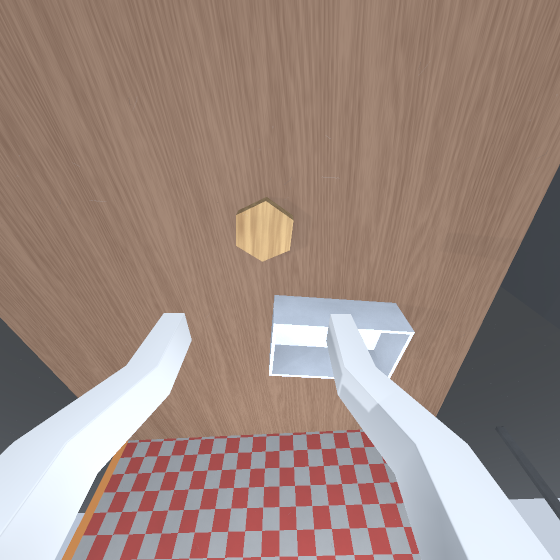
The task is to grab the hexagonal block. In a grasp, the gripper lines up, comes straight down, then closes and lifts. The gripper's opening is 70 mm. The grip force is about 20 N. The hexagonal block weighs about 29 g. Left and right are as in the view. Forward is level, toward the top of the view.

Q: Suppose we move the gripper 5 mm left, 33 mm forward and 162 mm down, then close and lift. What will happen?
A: The fingers miss it, and close on air.
